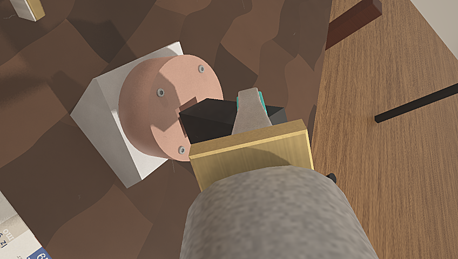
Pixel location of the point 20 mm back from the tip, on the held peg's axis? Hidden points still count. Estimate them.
(216, 125)

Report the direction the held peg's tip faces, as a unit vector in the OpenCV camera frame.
[-0.60, -0.14, 0.79]

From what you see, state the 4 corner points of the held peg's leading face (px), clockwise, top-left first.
(178, 112), (206, 98), (217, 128), (190, 144)

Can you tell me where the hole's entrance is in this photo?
(190, 116)

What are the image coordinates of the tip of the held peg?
(198, 121)

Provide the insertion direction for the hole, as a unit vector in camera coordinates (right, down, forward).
[-0.79, -0.06, 0.60]

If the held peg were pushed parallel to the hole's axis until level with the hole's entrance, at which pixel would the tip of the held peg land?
(171, 119)

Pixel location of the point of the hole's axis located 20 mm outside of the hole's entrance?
(210, 118)

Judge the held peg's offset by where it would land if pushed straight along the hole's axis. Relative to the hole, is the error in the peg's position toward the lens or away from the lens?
Toward the lens

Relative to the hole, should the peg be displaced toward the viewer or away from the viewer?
Away from the viewer

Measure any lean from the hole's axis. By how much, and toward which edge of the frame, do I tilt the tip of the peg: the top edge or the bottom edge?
5° toward the bottom edge

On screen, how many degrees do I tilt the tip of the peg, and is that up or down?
5°, down

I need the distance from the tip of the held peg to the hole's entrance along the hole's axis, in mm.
26.1

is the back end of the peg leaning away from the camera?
no

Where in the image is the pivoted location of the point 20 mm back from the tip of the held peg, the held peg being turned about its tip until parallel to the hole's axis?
(222, 122)
